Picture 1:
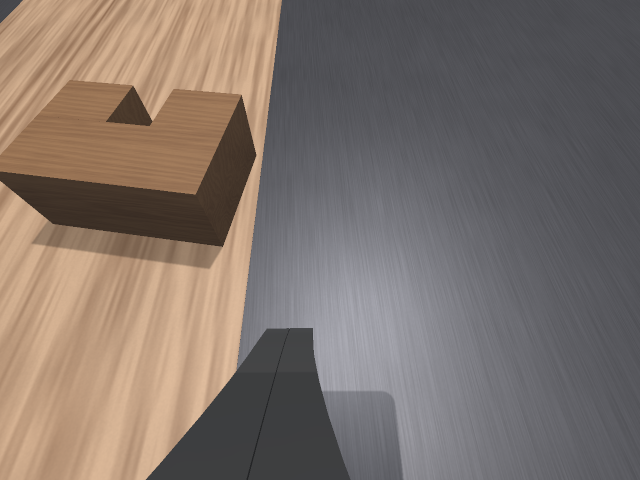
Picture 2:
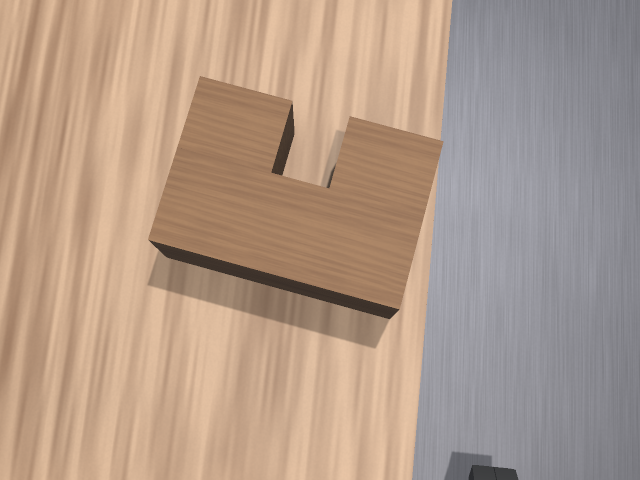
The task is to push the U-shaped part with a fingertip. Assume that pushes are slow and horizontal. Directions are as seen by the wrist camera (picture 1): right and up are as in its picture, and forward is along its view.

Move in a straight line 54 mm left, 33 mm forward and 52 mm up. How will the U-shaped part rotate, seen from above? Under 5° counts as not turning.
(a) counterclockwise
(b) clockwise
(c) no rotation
a

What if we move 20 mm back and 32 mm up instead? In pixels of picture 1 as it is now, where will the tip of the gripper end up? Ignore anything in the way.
(282, 215)
